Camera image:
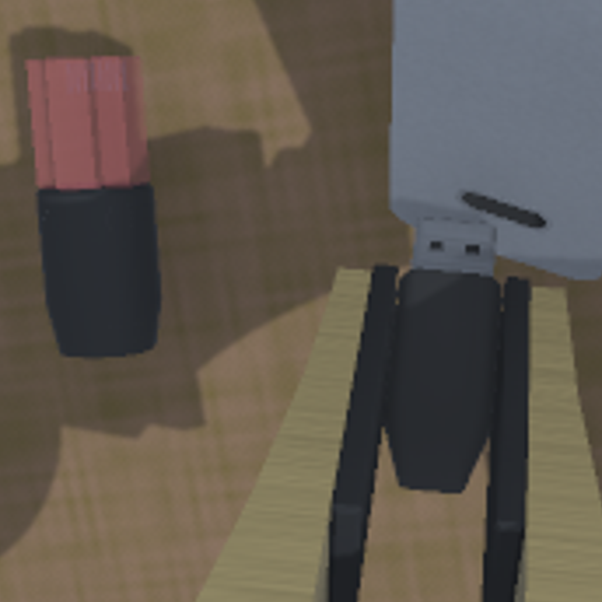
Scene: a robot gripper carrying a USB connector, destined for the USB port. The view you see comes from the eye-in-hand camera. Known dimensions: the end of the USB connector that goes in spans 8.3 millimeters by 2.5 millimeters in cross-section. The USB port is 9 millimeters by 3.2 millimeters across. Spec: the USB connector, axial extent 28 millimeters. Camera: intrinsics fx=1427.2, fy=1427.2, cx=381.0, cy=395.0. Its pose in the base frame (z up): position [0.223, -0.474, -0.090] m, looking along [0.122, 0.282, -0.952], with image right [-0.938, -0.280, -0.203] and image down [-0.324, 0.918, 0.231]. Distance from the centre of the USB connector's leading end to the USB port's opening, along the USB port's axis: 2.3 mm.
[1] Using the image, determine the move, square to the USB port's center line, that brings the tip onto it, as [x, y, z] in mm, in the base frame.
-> [-4.2, -1.1, 1.4]
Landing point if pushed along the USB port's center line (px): [464, 206]
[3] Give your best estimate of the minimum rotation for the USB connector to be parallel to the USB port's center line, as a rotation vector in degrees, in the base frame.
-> [-1, 9, -11]
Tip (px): [456, 224]
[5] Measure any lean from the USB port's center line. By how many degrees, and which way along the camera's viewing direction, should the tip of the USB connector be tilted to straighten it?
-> 3° toward the camera
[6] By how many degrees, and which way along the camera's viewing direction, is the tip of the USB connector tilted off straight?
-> 3° away from the camera
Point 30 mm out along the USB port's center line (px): [402, 475]
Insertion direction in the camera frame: [0.35, -0.87, 0.35]
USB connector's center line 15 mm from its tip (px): [443, 358]
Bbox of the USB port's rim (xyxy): [462, 192, 546, 228]
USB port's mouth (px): [504, 210]
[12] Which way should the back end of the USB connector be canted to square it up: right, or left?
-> It should be canted left.
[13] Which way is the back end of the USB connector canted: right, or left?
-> It's canted right.
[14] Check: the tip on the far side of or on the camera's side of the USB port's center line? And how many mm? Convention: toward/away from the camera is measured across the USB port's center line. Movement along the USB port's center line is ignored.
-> 2.2 mm to the far side
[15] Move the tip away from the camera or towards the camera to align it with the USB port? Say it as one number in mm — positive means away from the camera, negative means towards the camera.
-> -2.2
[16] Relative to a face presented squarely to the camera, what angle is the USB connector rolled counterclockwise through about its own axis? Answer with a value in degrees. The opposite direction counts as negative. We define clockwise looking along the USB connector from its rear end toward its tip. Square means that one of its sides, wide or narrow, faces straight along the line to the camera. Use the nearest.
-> 0
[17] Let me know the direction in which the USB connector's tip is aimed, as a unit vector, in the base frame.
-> [0.24, -0.76, -0.60]
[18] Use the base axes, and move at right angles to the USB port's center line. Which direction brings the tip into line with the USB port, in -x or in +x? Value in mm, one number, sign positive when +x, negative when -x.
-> -4.2
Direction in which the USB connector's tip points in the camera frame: [0.11, -0.92, 0.38]
